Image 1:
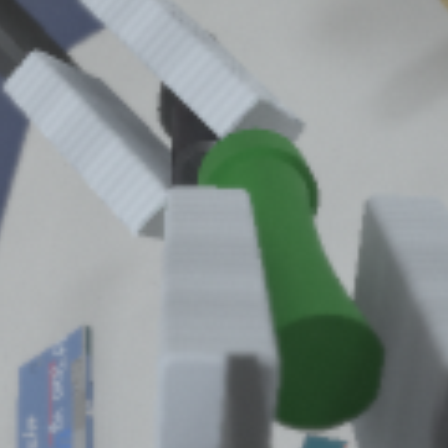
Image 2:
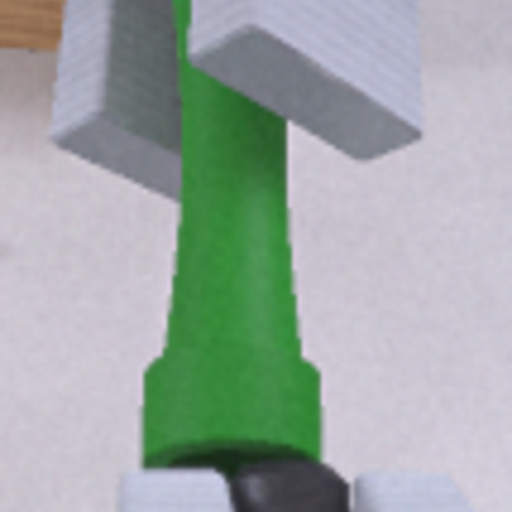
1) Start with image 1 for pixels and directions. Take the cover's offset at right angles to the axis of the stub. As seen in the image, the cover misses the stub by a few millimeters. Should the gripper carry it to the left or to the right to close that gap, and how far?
To the left, 6.8 mm
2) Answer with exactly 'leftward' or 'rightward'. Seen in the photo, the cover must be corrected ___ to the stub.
leftward
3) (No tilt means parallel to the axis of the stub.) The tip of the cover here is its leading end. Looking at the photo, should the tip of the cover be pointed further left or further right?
It should be pointed further right.
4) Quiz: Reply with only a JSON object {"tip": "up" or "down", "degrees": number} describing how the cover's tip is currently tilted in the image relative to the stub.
{"tip": "up", "degrees": 6}
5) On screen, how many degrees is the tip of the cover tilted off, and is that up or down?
6°, up
